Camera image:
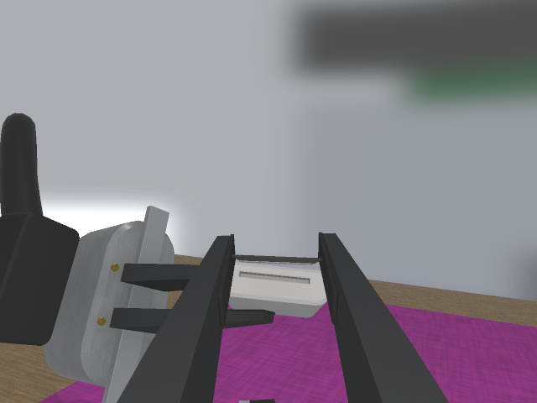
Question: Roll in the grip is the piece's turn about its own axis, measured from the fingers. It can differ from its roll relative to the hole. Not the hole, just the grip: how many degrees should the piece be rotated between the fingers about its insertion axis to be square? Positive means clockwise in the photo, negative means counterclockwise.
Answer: -3.5°
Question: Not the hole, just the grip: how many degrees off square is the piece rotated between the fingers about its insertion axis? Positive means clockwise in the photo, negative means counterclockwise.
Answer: 3.5°
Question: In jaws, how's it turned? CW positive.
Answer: +3.5°
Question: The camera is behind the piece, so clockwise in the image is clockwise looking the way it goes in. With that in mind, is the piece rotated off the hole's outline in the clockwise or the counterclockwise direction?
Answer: It's rotated off in the counterclockwise direction.
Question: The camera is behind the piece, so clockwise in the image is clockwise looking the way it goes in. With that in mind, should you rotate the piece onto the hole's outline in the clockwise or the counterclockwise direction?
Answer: Rotate it in the clockwise direction.
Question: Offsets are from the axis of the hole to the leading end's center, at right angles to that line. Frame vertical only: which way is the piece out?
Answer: Toward the top
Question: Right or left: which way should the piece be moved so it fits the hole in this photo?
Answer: left
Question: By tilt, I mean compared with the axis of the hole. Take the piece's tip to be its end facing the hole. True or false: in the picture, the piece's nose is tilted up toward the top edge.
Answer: True
